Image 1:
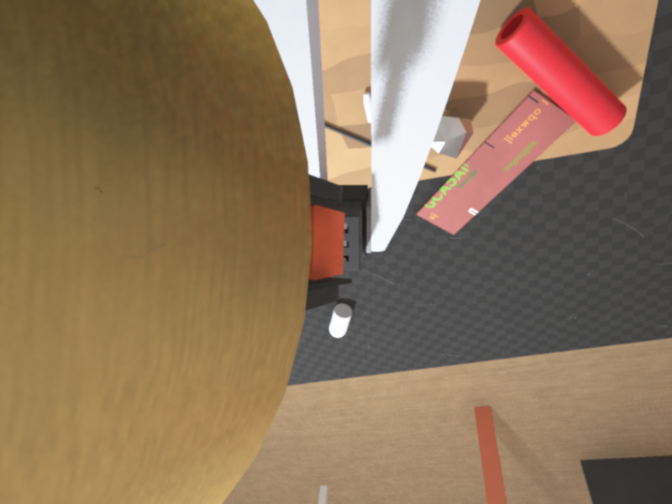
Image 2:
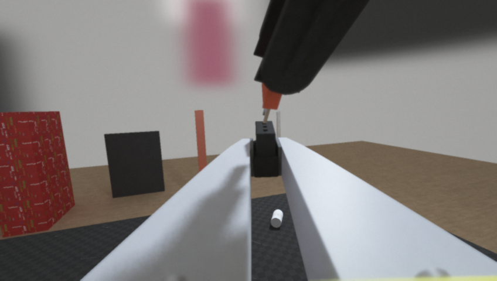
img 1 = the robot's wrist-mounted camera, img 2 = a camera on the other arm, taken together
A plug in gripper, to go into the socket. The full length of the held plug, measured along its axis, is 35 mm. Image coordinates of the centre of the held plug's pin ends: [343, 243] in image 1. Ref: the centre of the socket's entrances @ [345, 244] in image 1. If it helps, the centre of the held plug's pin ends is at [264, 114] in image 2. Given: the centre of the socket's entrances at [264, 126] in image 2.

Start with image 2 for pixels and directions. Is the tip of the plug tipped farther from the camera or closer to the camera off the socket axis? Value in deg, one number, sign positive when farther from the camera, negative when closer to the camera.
27
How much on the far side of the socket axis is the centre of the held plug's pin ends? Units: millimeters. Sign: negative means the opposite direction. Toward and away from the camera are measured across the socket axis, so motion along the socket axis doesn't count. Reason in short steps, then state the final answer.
Image 2: tip at [264, 114], socket at [264, 126]
Image 1: tip at [343, 243], socket at [345, 244]
Let g be the gap along the axis, d the offset away from image 2's camera, and s the offset to the right in image 2
s ≈ -0.2 mm
In image 2 it looks 6.0 mm out along the axis: 0.94 g + 0.34 d = 6.0
In image 1 it looks -0.1 mm out along the axis: 0.47 g + 0.87 d + 0.12 s = -0.1
Solving: g = 8.0 mm, d = -4.4 mm
Final answer: -4.4
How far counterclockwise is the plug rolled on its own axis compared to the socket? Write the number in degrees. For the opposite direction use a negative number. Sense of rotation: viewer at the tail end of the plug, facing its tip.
2
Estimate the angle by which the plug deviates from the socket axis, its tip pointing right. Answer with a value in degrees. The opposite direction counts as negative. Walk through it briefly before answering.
Tip at [264, 114]
10 mm back along its center line: [268, 98]
If it were straight, that would be at [263, 93]
The difference has a component of 4.4 px right
At about 2.2 px/mm, that's 4.4 / 2.2 = 2.0 mm
Its tail end leans asin(2.0 / 10) = 12° that way, so its tip points left
Final answer: -12
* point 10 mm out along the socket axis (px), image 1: [342, 260]
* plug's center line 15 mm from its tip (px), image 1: [328, 243]
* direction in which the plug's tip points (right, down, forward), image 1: [0.28, -0.01, 0.96]
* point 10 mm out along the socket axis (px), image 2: [264, 107]
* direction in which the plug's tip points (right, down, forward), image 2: [-0.15, 0.61, 0.78]
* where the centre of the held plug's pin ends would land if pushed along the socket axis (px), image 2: [264, 129]
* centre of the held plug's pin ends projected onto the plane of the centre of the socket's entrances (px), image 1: [346, 231]
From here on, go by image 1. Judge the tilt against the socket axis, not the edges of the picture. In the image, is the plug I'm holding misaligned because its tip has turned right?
Yes
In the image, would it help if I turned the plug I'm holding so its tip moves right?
No
